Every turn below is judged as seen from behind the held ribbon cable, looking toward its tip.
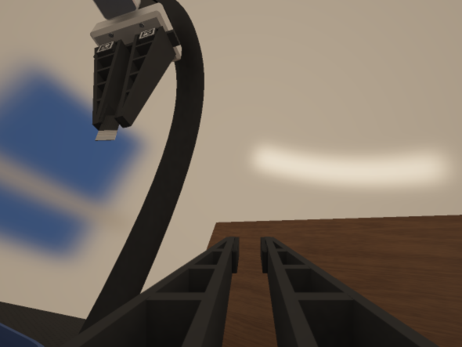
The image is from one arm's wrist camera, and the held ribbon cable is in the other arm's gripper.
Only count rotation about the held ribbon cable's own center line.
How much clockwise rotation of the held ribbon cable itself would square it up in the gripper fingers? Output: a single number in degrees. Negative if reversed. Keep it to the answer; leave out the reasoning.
18
